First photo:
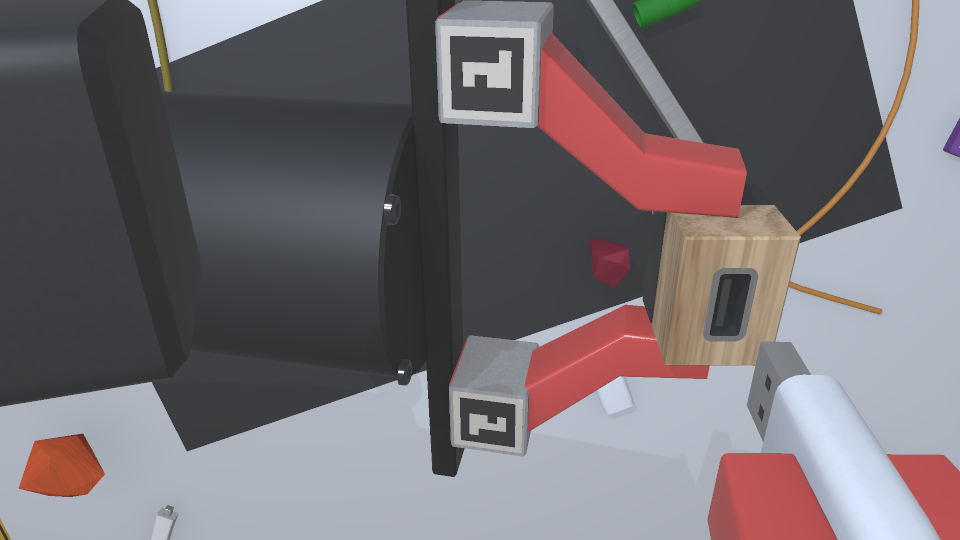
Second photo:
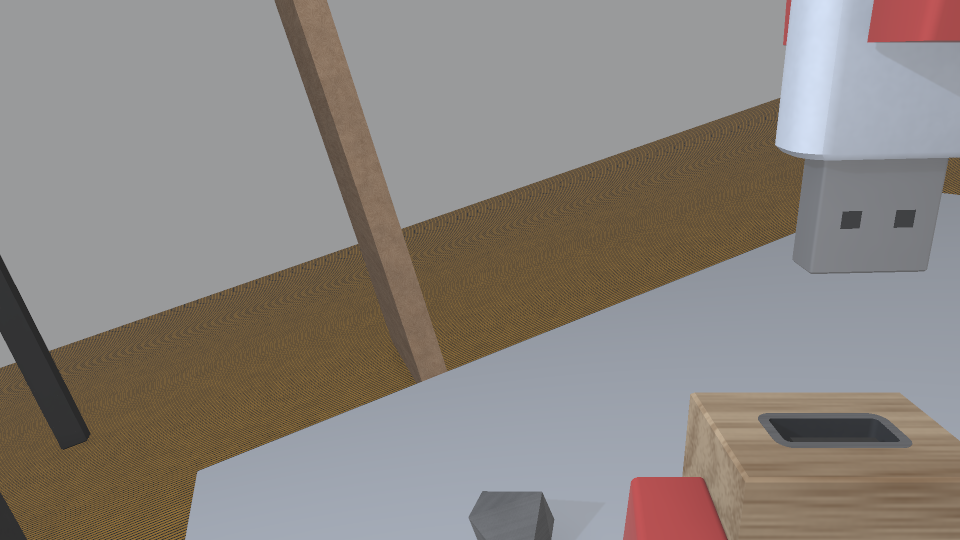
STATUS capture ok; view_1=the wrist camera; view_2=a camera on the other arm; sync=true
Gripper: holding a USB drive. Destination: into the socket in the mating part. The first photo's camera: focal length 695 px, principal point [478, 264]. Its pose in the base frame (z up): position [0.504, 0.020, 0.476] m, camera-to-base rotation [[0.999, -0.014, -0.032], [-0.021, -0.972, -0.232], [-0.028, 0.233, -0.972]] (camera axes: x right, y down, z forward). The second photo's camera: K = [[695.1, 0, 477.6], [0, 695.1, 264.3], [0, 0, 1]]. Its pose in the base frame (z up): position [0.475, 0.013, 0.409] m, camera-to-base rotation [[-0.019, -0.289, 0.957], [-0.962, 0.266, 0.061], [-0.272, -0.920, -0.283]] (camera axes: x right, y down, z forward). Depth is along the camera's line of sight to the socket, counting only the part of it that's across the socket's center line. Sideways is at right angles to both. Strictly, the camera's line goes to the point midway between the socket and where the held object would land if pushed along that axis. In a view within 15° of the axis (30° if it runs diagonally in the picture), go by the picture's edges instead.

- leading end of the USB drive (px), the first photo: [768, 374]
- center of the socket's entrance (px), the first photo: [729, 305]
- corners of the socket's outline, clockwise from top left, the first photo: [720, 273], [752, 273], [738, 336], [709, 335]
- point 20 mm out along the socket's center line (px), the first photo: [769, 378]
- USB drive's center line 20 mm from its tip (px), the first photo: [819, 472]
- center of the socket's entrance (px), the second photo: [832, 429]
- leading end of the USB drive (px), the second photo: [857, 266]
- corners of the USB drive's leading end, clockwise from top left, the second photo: [790, 261], [902, 258], [928, 272], [809, 274]
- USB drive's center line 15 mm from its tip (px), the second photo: [880, 121]
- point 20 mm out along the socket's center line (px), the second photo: [860, 259]
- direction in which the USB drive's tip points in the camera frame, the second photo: [0.02, 0.95, 0.32]
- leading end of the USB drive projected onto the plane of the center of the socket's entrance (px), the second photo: [830, 430]
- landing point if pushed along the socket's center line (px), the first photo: [730, 304]
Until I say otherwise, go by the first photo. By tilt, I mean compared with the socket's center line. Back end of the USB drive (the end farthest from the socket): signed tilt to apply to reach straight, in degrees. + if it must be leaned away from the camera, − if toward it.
2°
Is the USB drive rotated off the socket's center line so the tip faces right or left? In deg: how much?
right, 1 deg
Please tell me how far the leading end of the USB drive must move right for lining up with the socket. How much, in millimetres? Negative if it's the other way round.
-0.1
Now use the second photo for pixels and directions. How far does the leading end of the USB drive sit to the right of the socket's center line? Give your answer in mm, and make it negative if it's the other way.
-0.2
